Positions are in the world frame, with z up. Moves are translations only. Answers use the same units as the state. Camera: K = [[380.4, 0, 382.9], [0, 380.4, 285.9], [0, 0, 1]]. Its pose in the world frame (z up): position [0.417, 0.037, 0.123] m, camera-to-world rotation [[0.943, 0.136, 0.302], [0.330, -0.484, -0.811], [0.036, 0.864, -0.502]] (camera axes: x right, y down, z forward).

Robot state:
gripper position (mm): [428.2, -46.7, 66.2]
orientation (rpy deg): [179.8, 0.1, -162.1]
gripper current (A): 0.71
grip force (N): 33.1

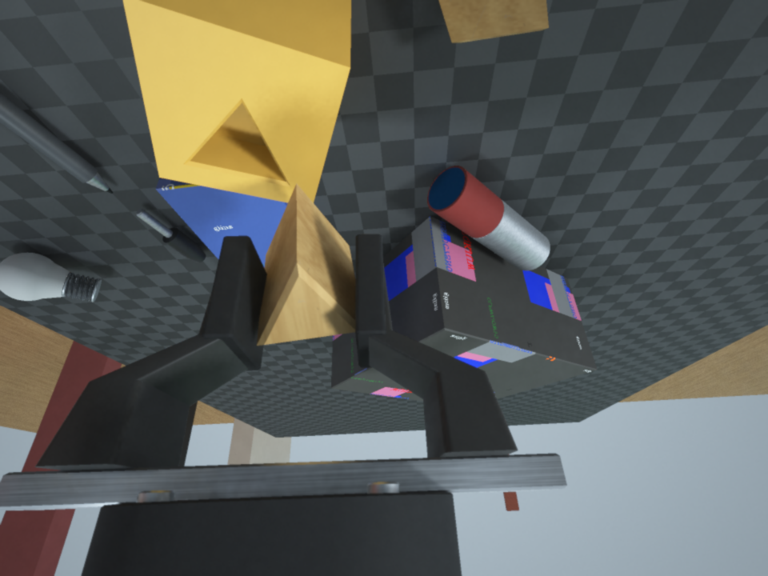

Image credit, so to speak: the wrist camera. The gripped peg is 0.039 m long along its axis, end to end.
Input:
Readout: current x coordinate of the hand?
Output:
428.2
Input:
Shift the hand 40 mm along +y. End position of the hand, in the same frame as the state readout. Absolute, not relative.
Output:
[428.2, -6.7, 66.2]
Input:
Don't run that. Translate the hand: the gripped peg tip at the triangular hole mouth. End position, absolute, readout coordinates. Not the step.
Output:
[408.2, -33.0, 56.2]
